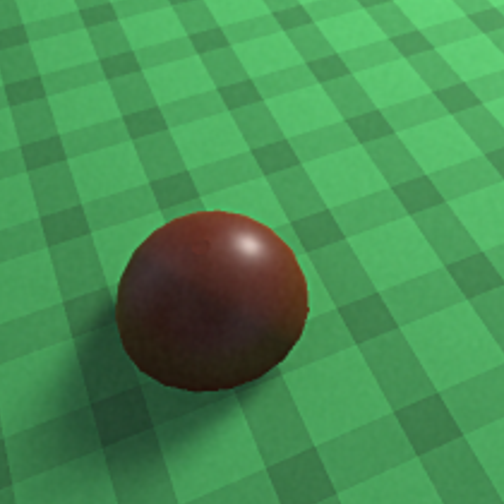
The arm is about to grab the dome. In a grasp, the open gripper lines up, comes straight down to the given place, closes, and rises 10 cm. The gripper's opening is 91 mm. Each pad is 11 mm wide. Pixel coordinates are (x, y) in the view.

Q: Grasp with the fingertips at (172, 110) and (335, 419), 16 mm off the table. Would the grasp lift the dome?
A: No.
